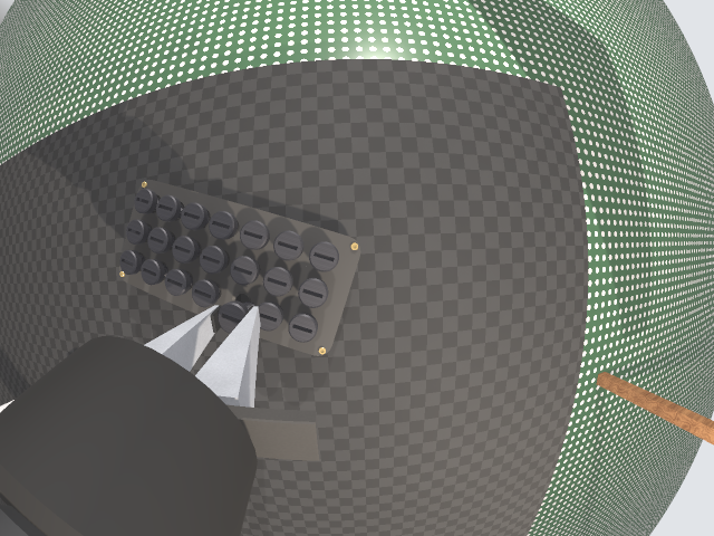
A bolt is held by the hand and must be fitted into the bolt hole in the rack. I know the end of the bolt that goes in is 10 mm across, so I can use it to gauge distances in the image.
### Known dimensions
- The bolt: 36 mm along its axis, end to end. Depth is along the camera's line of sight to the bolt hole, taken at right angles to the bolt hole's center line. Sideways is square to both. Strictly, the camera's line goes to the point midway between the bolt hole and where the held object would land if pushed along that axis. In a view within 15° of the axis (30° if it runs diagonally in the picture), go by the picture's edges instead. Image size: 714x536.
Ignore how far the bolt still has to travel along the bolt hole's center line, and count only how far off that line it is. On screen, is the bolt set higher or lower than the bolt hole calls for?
lower
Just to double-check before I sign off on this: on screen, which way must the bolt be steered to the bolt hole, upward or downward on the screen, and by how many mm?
Upward, 7 mm
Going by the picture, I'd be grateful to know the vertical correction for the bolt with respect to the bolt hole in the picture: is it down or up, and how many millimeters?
Up, 7 mm
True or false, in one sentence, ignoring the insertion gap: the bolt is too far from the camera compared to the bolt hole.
False, it is not too far from the camera.
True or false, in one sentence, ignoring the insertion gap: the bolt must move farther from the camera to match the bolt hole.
True, it must move farther from the camera.
